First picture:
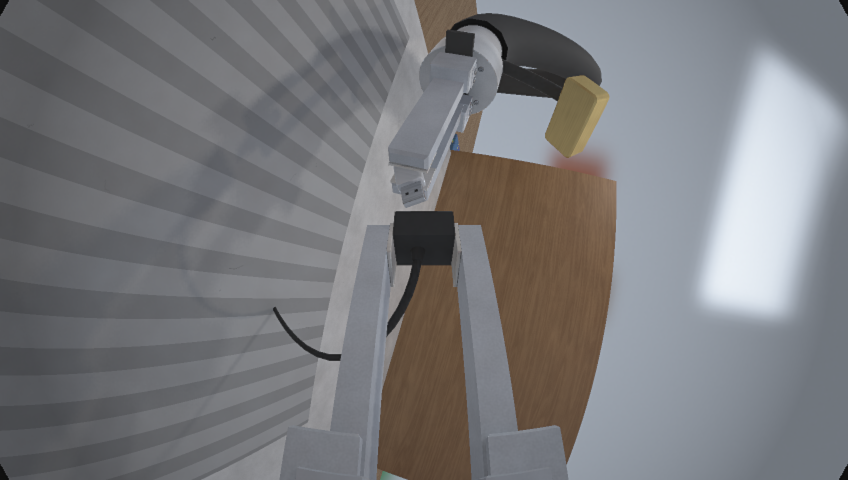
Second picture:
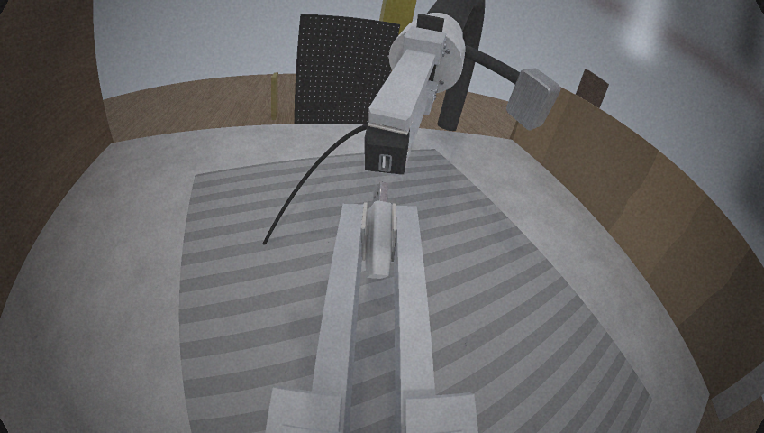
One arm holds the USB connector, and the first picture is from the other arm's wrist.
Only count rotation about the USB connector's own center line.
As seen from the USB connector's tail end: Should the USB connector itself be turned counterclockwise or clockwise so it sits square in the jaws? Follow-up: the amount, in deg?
counterclockwise, 19 deg
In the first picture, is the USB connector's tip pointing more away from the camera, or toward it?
toward
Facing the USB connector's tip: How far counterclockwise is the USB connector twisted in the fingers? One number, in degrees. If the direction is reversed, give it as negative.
19
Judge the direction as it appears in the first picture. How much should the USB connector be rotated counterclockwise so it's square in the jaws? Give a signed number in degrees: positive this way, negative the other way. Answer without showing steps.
-19
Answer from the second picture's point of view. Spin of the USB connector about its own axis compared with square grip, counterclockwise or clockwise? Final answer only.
clockwise
